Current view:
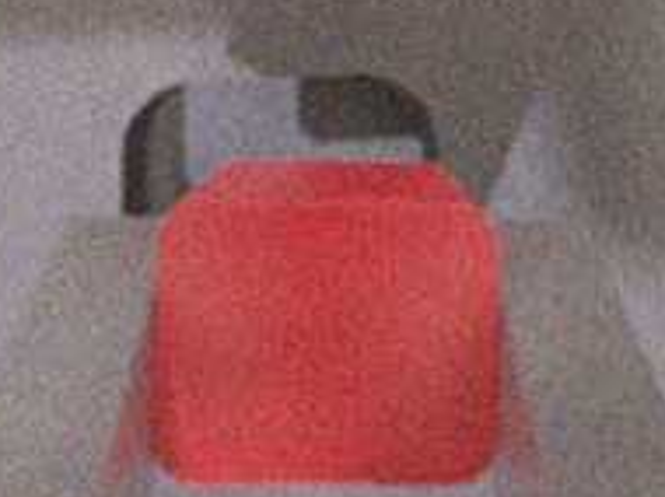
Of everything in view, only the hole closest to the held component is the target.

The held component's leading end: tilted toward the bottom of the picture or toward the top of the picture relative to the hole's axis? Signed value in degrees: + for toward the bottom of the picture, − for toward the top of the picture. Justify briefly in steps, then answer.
Leading end at (327, 259)
20 mm back along its center line: (326, 323)
If it were straight, that would be at (351, 314)
The difference has a component of 8.2 px toward the bottom of the picture
At about 17.66 px/mm, that's 8.2 / 17.66 = 0.5 mm
Its back end leans asin(0.5 / 20) = 1° that way, so its leading end points toward the top of the picture
Answer: -1

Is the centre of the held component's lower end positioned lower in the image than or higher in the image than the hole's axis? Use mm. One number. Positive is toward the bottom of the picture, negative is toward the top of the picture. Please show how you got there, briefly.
Leading end at (327, 259), hole at (283, 214)
Gap along the axis ≈ 8.3 mm
Pushed straight in, it lands at (320, 243)
Its miss has a component of 30.3 px toward the bottom of the picture
Scale that way ≈ 12.25 px/mm
Offset = 30.3 / 12.25 = 2.5 mm
Answer: +2.5

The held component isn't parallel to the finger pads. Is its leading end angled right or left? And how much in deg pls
0 deg

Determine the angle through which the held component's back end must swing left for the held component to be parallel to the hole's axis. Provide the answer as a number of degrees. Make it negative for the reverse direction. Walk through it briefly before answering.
Leading end at (327, 259)
20 mm back along its center line: (326, 323)
If it were straight, that would be at (351, 314)
The difference has a component of 24.6 px left
At about 16.7 px/mm, that's 24.6 / 16.7 = 1.5 mm
Its back end leans asin(1.5 / 20) = 4° that way, so its leading end points right
Answer: -4

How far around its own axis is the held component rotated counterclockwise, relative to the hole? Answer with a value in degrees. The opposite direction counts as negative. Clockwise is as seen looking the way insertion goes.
-3

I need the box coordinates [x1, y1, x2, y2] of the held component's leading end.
[198, 158, 453, 364]

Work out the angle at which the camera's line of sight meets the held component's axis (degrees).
10

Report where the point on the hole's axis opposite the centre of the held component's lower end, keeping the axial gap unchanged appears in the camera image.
(286, 227)
